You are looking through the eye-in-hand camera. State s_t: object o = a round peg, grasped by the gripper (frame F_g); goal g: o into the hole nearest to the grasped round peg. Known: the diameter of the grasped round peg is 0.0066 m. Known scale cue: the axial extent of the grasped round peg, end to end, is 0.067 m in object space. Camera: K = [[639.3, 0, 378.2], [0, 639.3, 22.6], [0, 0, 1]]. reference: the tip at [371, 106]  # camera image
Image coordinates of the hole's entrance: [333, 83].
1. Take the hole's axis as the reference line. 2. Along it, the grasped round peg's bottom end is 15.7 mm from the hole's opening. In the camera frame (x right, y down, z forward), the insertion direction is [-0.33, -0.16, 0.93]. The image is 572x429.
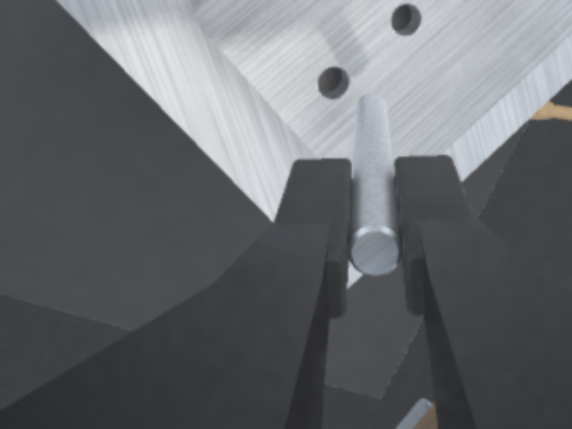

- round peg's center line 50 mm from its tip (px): [373, 196]
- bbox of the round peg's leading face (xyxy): [358, 94, 383, 118]
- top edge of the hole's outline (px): [333, 67]
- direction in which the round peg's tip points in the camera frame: [-0.02, -0.13, 0.99]
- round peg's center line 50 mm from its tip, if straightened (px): [478, 201]
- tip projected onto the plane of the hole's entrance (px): [350, 88]
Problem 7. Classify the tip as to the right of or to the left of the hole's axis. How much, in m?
right, 0.0043 m
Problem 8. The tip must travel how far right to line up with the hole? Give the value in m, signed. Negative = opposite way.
-0.0043
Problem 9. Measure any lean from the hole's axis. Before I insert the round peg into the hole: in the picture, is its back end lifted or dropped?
Lifted
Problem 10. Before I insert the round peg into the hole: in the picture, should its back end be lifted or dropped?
Dropped
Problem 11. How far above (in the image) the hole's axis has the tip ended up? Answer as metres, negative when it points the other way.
-0.0017
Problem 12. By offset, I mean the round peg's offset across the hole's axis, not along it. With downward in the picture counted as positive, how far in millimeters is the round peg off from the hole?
+1.7 mm
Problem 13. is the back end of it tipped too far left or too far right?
left
